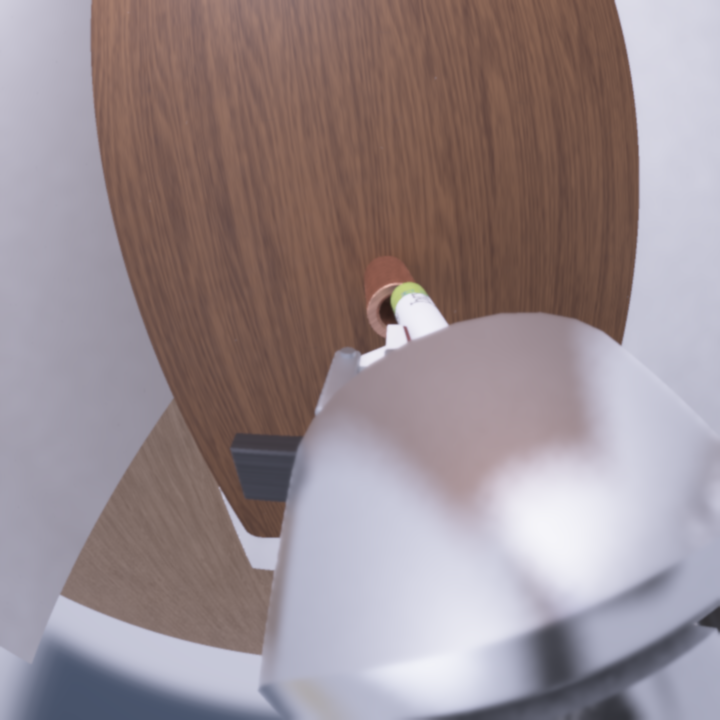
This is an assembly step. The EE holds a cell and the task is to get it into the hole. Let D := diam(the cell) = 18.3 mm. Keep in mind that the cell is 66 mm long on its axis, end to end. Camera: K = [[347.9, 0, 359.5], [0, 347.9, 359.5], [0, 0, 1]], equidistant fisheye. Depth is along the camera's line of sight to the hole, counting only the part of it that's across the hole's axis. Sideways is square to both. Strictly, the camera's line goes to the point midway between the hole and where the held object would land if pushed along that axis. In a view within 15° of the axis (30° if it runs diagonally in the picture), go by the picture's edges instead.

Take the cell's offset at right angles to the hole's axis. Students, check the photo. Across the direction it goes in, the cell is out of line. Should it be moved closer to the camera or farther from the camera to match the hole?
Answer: Farther

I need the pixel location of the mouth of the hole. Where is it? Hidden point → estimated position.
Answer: [397, 312]

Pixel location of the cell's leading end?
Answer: [408, 299]

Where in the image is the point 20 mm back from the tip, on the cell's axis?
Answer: [416, 314]

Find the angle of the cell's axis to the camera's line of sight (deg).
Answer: 21

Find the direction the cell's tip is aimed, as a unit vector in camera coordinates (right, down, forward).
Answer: [-0.04, -0.48, 0.87]

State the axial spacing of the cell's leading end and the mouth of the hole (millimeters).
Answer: 5.3

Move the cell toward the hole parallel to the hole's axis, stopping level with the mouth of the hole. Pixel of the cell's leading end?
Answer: [407, 296]
